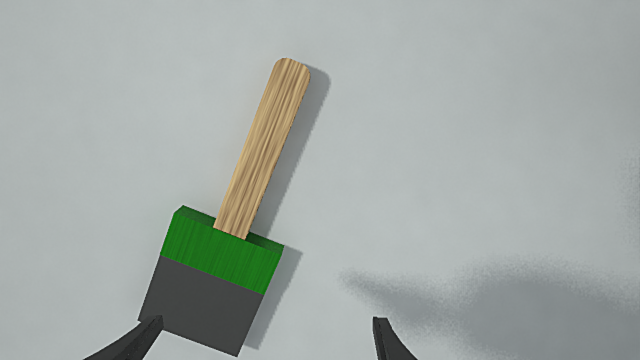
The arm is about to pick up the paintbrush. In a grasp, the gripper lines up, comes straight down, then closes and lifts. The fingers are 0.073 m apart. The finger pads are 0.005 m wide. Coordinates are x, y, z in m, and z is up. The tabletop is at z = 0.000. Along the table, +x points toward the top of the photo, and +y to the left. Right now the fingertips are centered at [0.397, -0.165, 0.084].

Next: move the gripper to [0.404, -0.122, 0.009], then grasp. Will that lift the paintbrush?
Yes

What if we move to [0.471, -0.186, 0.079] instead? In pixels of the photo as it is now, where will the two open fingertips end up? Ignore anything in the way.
[213, 104] and [446, 104]

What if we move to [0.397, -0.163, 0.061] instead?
[183, 286] and [362, 288]
